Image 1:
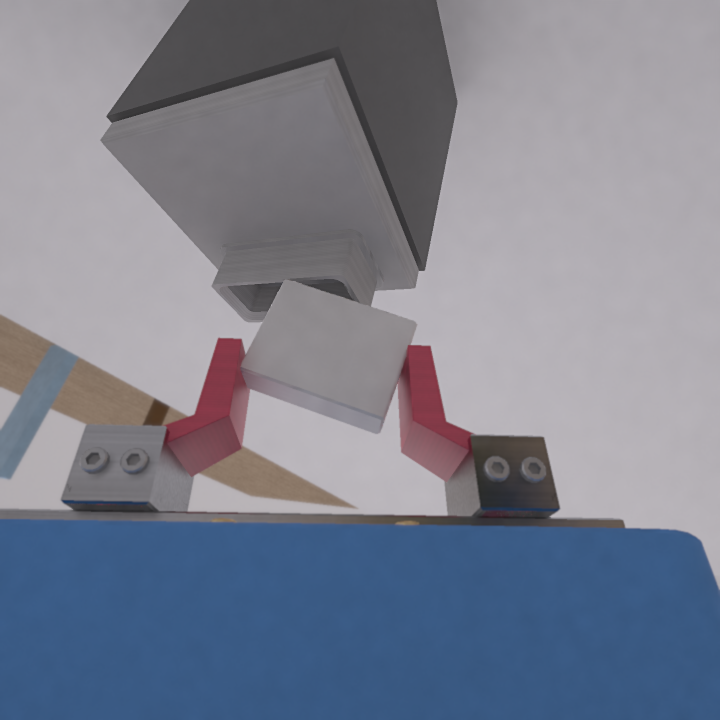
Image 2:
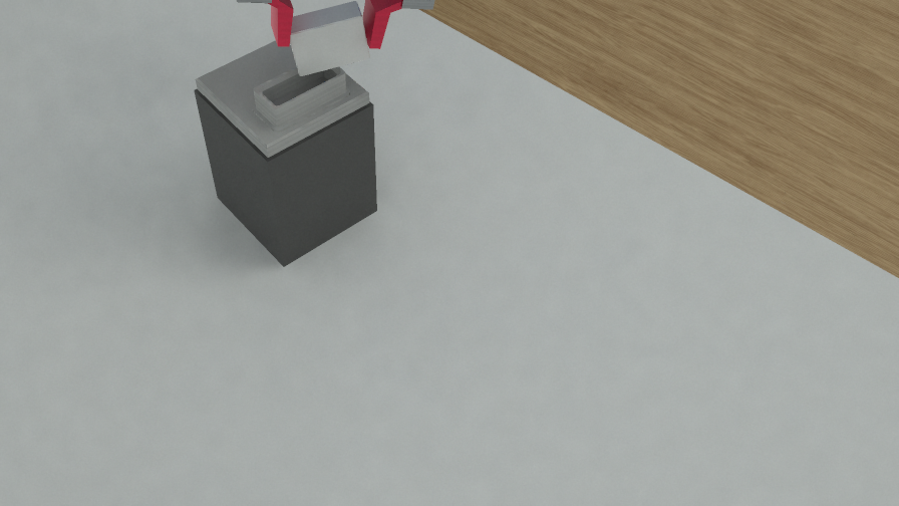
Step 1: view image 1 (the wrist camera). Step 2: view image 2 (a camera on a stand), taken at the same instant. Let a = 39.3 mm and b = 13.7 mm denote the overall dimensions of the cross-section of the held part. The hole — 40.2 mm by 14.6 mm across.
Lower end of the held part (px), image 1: [349, 311]
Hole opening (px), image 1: [288, 301]
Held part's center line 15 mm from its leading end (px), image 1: [331, 355]
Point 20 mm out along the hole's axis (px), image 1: [269, 357]
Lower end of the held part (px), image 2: [332, 60]
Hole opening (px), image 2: [299, 80]
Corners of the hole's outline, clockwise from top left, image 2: [260, 89], [321, 58], [338, 72], [276, 103]
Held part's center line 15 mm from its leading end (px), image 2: [327, 39]
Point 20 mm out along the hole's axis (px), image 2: [296, 51]
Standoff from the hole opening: 4 mm
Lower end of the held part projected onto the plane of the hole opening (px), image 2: [333, 65]
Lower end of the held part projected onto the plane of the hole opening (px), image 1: [352, 301]
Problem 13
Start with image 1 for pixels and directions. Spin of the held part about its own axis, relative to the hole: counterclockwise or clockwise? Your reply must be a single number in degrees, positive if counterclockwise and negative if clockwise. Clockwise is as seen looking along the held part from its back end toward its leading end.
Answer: -25
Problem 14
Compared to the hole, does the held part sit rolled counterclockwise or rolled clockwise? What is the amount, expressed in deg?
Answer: 25° clockwise
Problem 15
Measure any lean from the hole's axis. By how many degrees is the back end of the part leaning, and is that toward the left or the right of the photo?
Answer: 7°, toward the left.
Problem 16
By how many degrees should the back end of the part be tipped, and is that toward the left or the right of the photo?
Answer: 7°, toward the right.
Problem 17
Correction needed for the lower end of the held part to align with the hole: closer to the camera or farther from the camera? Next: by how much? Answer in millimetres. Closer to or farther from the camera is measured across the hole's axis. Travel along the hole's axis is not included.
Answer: 11 mm farther
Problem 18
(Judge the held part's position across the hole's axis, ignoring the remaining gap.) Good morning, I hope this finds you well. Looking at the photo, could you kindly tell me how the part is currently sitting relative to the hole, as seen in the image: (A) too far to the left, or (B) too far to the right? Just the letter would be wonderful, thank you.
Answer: B
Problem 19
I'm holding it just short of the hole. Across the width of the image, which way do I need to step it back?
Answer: To the left.
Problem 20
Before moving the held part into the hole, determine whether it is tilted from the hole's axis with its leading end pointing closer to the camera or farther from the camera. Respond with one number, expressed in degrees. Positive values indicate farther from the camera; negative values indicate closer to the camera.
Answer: -3
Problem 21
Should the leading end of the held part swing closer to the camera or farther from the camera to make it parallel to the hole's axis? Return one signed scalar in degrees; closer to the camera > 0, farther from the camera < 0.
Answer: -3
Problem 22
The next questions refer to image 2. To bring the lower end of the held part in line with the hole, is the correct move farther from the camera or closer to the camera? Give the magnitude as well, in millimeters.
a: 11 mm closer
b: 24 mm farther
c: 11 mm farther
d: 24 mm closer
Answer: a
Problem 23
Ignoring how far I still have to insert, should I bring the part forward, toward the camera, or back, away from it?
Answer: I should bring it forward.
